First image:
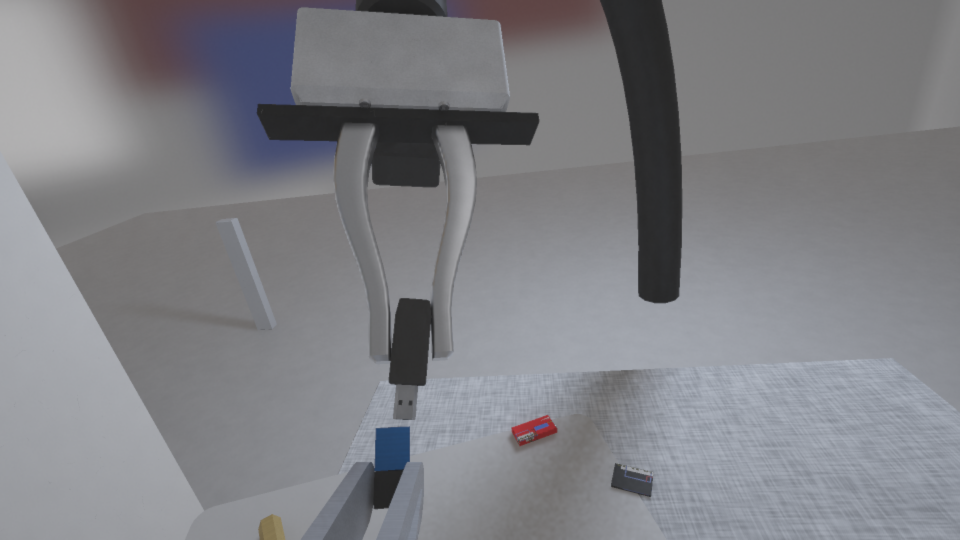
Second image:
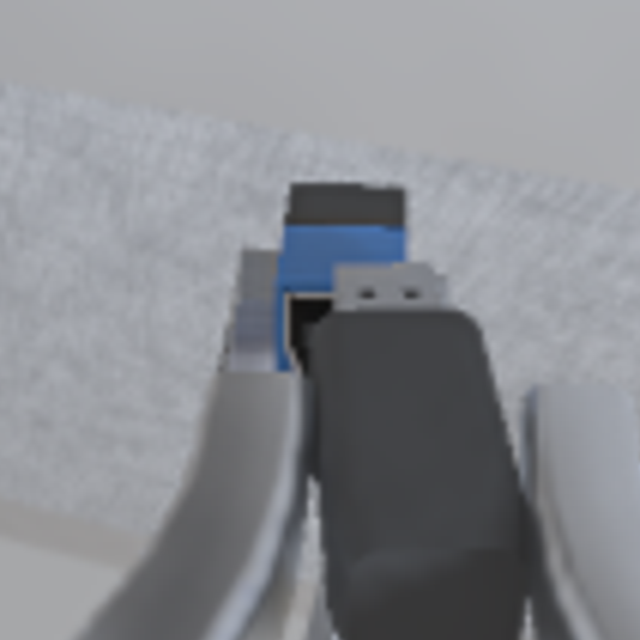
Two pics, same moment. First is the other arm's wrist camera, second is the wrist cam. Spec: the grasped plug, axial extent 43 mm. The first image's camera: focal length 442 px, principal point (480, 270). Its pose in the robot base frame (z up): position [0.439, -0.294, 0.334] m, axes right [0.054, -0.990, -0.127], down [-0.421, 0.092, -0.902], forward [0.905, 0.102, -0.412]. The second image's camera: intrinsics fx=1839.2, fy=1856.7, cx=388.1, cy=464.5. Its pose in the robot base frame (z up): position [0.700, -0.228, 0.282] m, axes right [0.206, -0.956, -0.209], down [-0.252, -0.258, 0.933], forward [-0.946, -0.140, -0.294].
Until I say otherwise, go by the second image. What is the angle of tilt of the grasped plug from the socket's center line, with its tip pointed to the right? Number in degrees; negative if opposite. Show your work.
Tip at (382, 302)
30 mm back along its center line: (416, 501)
If it were straight, that would be at (379, 481)
The difference has a component of 38.4 px to the right
At about 14.31 px/mm, that's 38.4 / 14.31 = 2.7 mm
Its rear end leans asin(2.7 / 30) = 5° that way, so its tip points to the left
So: -5
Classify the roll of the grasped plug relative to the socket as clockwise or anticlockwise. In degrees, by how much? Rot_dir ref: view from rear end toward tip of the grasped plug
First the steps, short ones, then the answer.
Across its tip, its midline runs from (335, 302) to (430, 301)
Matched to the socket, that would run from (335, 302) to (430, 301)
So it's rolled about 0°
So: 0°
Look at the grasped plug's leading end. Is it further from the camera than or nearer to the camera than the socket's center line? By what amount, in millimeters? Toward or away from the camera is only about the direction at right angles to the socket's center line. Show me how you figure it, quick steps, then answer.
The second image: tip at (382, 302), socket at (340, 340)
The first image: tip at (404, 419), socket at (393, 427)
Let g be the gap along the axis, d the offset away from the second image's camera, and s the offset to the right in the second image
s ≈ 3.4 mm
In the second image it looks -3.4 mm out along the axis: 0.43 g + 0.9 d - 0.02 s = -3.4
In the first image it looks 2.4 mm out along the axis: 1.0 g + 0.02 d = 2.4
Solving: g = 2.5 mm, d = -4.9 mm
So: Nearer, 4.9 mm
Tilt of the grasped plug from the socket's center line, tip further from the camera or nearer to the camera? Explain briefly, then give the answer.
If it were straight, the grasped plug would be seen about 24° from end-on
It's seen about 28° from end-on
Its rear end leans 28 - 24 = 4° further from the camera, so its tip points nearer to the camera
So: Nearer
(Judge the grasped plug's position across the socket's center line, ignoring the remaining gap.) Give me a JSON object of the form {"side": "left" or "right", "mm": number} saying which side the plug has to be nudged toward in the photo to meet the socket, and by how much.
{"side": "left", "mm": 3.4}
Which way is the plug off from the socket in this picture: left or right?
right
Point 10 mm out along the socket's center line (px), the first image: (393, 397)
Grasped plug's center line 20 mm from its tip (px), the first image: (409, 362)
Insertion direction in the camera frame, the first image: [0.05, 0.94, -0.34]
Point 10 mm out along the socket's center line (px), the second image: (337, 393)
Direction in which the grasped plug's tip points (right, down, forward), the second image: [-0.08, -0.54, 0.84]
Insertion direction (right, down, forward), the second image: [0.00, -0.49, 0.87]
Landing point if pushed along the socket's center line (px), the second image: (382, 289)
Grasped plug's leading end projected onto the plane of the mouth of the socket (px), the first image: (404, 427)
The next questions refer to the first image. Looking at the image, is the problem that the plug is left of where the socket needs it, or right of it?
It's right of it.
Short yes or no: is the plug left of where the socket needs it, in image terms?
No
